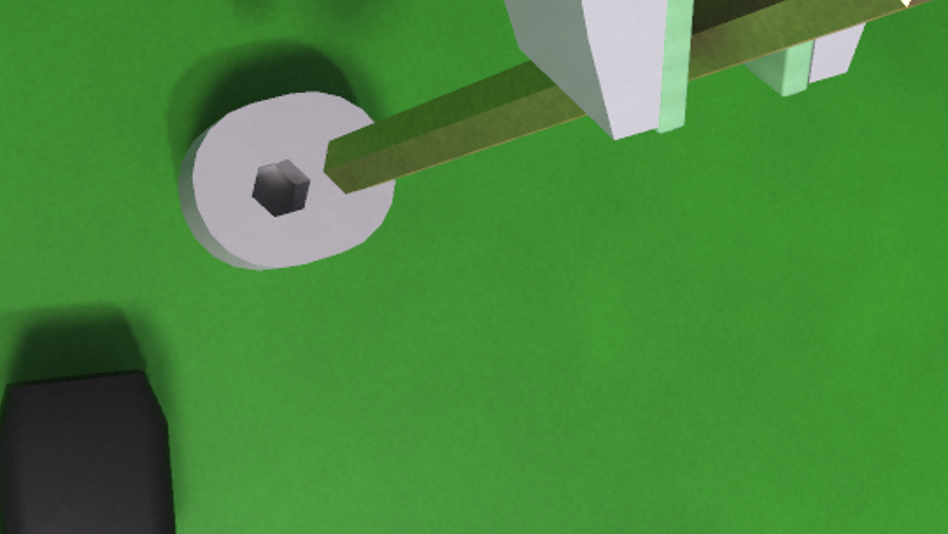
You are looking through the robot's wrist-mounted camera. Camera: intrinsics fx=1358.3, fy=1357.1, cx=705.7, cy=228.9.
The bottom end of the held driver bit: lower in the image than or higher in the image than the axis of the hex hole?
higher
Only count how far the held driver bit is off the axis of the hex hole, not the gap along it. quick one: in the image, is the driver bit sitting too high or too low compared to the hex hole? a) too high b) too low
a
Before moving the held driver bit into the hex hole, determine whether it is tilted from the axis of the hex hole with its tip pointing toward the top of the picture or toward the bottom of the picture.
down
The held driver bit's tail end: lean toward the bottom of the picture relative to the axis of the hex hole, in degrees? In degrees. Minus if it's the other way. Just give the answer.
-6
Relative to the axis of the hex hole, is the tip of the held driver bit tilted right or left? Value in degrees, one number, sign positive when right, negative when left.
-13
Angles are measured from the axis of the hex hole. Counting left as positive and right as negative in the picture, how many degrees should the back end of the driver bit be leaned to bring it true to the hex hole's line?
13°
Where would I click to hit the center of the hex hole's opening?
(281, 188)
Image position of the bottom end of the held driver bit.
(349, 164)
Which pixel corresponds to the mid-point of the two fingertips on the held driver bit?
(682, 70)
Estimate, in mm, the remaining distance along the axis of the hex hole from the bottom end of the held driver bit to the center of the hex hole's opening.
Hard to tell from nearly end-on: about 19 to 38 mm. A side view would settle it.
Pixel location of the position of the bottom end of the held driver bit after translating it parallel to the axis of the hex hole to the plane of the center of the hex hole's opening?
(302, 181)
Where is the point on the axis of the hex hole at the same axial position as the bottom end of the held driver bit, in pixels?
(326, 171)
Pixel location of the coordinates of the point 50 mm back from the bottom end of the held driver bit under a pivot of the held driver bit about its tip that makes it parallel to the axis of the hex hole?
(518, 104)
